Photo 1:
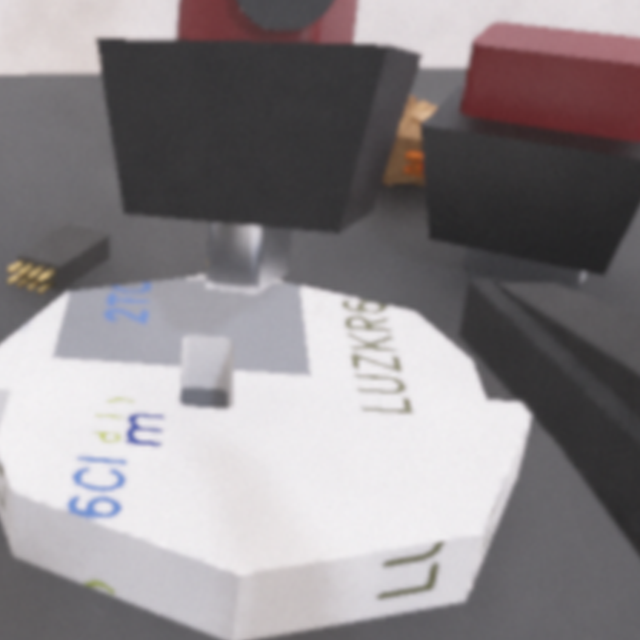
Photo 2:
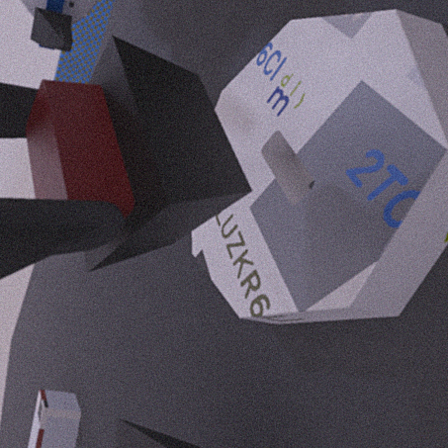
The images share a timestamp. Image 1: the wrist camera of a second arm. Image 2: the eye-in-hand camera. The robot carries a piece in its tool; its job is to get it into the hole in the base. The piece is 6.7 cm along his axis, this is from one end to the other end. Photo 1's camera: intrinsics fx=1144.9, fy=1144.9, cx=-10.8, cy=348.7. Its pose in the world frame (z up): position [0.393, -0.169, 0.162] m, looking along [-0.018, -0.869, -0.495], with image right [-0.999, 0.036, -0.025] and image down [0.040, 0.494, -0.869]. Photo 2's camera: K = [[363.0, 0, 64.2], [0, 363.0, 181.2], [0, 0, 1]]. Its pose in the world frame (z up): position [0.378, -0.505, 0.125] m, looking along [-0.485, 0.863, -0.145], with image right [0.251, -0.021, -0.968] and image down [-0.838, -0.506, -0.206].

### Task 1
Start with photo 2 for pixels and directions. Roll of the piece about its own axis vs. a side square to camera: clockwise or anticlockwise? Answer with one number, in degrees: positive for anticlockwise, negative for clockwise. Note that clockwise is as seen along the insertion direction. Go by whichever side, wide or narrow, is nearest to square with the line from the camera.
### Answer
33

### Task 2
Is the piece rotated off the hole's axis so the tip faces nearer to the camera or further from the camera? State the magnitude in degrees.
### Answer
14 degrees further

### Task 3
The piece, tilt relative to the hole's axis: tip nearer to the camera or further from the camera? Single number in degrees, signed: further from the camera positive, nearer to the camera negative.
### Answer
14

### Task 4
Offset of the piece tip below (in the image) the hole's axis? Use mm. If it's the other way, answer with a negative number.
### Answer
5.5

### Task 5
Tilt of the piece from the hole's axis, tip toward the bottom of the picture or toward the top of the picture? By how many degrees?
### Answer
9 degrees up

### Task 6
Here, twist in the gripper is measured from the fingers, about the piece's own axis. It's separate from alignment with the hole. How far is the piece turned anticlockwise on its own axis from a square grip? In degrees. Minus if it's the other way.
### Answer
-16

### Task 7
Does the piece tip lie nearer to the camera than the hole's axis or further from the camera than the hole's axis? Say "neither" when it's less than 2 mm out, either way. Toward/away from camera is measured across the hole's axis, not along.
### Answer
Further

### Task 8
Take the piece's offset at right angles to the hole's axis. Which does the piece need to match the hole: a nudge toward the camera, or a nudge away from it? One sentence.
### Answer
It needs a nudge toward the camera.

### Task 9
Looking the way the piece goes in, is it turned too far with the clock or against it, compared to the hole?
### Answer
With it

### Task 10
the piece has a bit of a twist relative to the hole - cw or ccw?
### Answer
cw

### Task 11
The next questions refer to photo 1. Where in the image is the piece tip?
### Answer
x=247, y=279

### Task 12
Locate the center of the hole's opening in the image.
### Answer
x=207, y=370

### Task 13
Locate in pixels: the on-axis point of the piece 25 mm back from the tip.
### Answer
x=258, y=161

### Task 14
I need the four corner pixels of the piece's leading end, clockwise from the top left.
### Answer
x=203, y=287, x=239, y=267, x=287, y=272, x=256, y=293

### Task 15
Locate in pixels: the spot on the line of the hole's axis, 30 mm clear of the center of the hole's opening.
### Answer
x=217, y=248

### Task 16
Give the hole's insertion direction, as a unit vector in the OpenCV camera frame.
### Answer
[0.03, 0.87, 0.50]

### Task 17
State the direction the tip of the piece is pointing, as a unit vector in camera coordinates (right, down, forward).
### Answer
[-0.04, 0.97, 0.24]

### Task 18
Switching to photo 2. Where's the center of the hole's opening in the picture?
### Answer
x=284, y=165

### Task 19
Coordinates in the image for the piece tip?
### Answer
x=216, y=164

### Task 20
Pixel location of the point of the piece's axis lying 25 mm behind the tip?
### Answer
x=159, y=163

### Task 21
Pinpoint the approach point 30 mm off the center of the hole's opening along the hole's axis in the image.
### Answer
x=210, y=147

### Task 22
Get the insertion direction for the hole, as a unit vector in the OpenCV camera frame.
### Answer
[0.97, 0.21, 0.14]

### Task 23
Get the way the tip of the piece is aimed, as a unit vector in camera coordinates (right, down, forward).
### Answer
[0.94, 0.00, 0.34]

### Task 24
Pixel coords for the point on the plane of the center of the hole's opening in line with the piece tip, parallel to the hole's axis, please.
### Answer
x=272, y=177

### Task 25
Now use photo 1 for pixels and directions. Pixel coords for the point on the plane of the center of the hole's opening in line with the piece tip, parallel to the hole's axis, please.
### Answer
x=238, y=374

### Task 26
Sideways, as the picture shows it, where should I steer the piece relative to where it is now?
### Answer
Further left

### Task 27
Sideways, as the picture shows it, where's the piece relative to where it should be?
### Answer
Too far right
